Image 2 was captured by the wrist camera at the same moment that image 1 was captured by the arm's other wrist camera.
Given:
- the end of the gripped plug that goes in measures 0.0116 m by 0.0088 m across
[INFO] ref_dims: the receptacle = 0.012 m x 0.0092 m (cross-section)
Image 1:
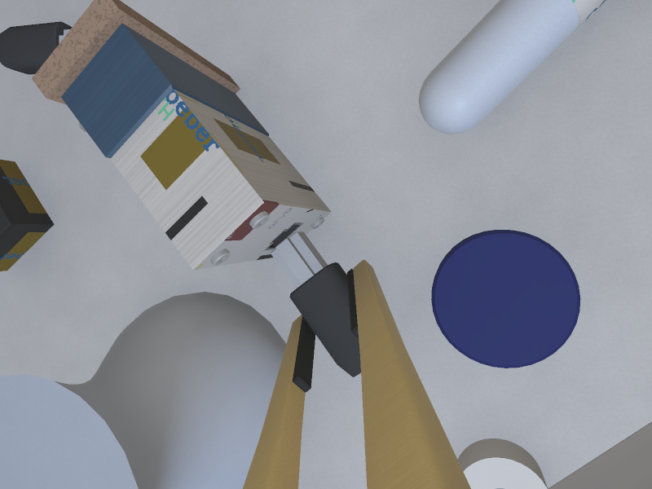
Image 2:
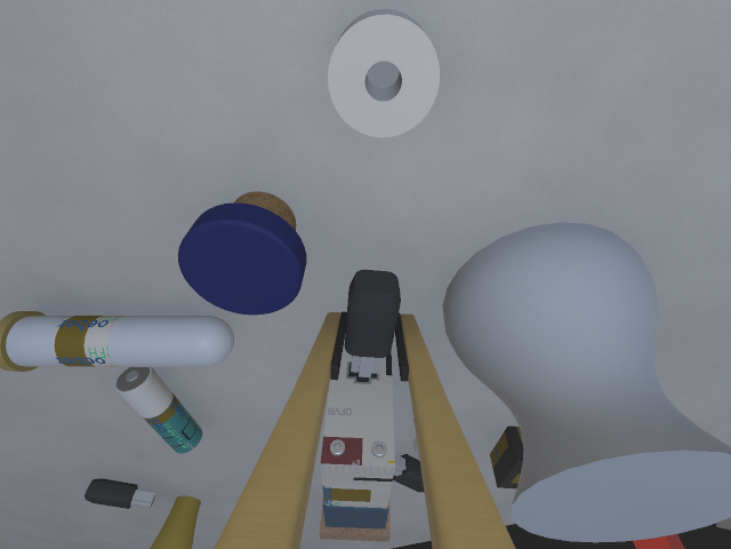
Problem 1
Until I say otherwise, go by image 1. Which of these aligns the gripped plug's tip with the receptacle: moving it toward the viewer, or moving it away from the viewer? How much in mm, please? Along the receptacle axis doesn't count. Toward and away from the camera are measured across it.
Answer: 0.8 mm toward
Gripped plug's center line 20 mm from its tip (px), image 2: [369, 335]
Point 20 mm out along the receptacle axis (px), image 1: [321, 283]
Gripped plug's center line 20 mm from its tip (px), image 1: [322, 290]
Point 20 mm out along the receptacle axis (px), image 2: [364, 339]
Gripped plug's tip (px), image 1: [286, 241]
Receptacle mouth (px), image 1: [284, 236]
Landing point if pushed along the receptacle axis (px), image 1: [283, 237]

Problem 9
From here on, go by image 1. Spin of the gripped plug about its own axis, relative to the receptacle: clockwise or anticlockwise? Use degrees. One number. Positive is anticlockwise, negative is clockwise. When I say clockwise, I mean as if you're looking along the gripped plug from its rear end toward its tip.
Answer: 0
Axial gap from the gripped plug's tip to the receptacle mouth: 1.8 mm
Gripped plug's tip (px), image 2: [364, 366]

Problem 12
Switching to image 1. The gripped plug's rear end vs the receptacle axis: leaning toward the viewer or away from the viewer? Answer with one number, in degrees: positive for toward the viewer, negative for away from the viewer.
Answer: -1

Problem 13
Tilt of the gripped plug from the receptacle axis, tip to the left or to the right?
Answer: Right

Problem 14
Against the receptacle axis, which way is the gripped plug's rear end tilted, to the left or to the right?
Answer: Left
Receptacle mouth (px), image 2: [363, 370]
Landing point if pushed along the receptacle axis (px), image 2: [364, 369]
